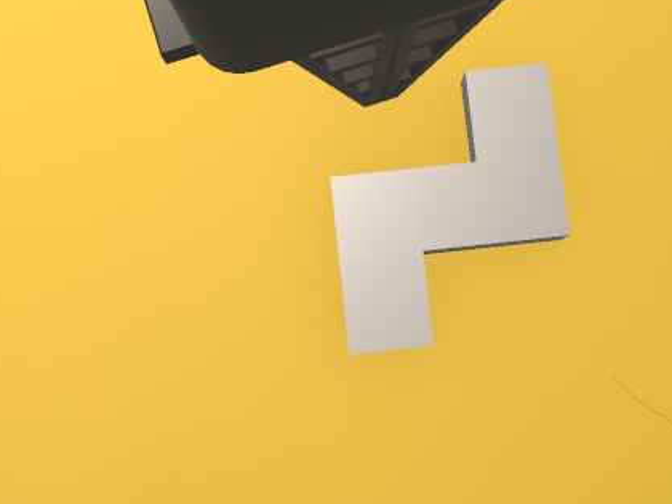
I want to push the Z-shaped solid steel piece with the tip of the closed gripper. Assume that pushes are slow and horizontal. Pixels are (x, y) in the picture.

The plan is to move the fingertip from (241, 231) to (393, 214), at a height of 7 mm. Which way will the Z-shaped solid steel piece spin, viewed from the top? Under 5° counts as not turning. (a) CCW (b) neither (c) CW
b
